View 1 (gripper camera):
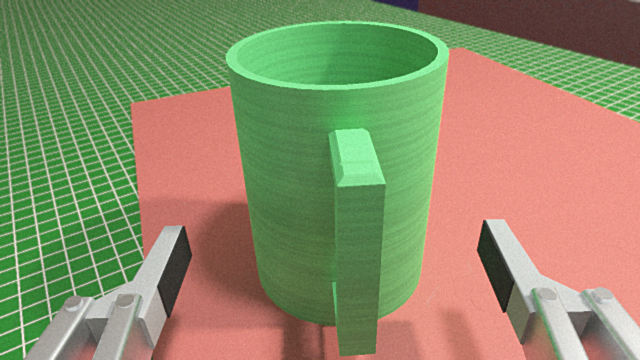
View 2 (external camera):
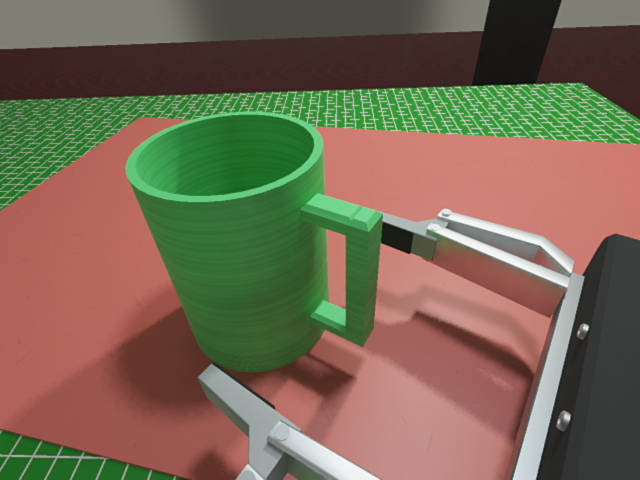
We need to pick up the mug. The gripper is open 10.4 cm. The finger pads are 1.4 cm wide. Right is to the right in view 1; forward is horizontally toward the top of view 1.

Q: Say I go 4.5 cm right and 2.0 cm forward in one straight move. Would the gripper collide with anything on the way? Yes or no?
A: Yes
